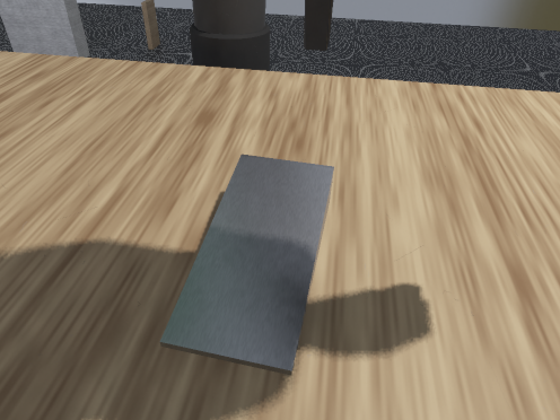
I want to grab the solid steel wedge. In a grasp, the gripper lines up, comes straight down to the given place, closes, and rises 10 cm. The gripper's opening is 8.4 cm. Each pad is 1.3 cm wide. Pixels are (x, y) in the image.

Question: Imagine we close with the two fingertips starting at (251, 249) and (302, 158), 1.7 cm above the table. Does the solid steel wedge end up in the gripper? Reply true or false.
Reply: false
